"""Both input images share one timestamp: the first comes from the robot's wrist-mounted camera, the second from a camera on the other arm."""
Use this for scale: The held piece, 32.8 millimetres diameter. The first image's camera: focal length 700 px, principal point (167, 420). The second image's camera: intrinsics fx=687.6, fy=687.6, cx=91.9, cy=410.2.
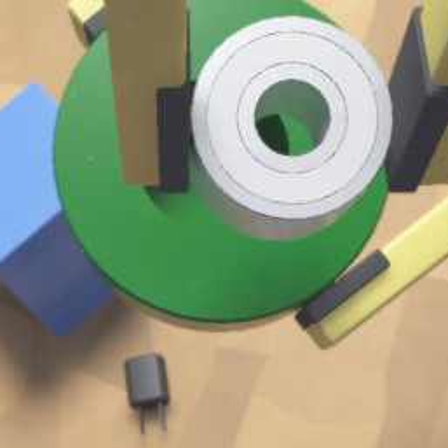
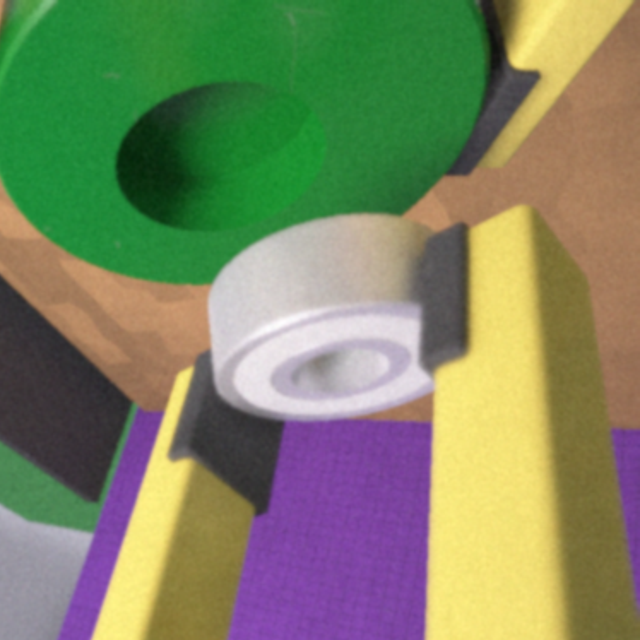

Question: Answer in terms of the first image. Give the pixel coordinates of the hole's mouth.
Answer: (212, 154)
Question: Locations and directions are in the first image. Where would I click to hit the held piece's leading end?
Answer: (278, 148)
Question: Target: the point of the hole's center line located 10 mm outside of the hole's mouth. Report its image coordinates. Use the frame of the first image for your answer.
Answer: (215, 135)
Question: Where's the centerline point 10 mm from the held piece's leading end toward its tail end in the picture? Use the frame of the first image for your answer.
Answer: (289, 125)
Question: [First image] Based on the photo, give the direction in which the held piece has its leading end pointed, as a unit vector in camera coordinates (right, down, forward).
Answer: [-0.02, 0.01, 1.00]
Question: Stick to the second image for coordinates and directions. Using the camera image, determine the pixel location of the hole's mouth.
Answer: (217, 166)
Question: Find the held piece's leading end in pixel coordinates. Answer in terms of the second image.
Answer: (325, 292)
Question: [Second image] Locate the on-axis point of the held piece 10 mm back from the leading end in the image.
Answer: (336, 354)
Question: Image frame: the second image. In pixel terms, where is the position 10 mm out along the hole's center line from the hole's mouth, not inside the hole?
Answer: (221, 217)
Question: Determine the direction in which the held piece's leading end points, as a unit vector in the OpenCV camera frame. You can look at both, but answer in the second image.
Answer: [0.00, -0.91, 0.42]
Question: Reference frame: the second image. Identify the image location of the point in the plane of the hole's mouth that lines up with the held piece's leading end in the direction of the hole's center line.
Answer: (306, 153)
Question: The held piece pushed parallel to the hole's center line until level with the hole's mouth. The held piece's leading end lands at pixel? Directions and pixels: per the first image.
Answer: (261, 195)
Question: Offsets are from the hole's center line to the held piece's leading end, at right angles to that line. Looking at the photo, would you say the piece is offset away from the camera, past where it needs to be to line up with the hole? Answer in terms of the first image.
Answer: No
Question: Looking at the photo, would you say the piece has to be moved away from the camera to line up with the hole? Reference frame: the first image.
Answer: Yes
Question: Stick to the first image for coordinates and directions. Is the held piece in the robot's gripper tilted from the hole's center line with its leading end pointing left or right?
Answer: Left
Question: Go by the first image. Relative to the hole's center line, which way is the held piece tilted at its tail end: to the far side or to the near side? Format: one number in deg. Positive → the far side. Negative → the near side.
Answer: 1
